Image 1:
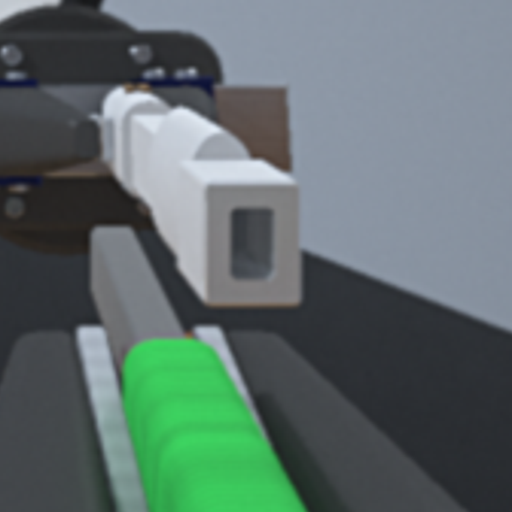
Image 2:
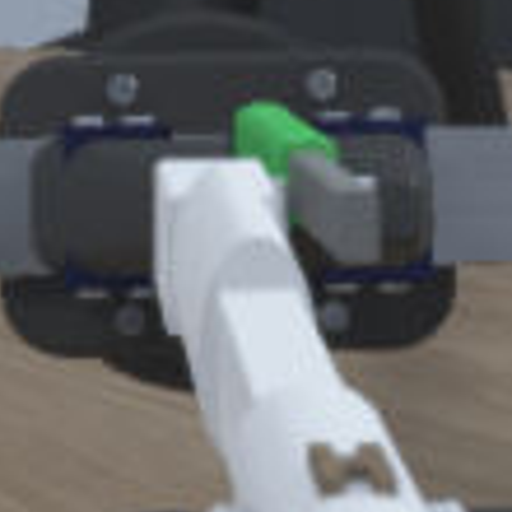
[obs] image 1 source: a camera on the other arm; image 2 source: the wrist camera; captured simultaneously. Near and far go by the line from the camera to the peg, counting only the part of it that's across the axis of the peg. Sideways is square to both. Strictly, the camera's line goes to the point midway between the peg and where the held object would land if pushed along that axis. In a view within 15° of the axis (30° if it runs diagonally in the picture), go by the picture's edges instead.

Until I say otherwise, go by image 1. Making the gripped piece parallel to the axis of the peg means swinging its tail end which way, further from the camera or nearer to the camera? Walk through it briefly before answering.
Leading end at [252, 243]
50 mm back along its center line: [156, 155]
If it were straight, that would be at [152, 118]
The difference has a component of 33.7 px further from the camera
At about 5.94 px/mm, that's 33.7 / 5.94 = 5.7 mm
Its tail end leans asin(5.7 / 50) = 7° that way, so its leading end points nearer to the camera
So: nearer
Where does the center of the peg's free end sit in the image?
[111, 260]
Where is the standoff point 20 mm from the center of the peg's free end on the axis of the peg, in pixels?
[84, 194]
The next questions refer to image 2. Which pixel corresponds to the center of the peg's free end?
[357, 227]
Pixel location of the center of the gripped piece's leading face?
[208, 224]
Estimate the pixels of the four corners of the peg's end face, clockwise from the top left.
[336, 192], [378, 191], [379, 263], [337, 264]
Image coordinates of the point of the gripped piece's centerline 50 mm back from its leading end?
[295, 467]
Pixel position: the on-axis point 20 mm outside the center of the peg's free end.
[410, 274]
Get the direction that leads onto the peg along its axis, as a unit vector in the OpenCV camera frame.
[0.00, -0.04, 1.00]
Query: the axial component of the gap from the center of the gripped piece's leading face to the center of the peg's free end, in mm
1.8 mm
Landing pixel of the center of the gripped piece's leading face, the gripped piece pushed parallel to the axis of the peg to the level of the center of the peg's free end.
[205, 220]
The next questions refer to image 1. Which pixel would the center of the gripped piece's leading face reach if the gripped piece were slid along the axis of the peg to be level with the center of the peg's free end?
[257, 250]
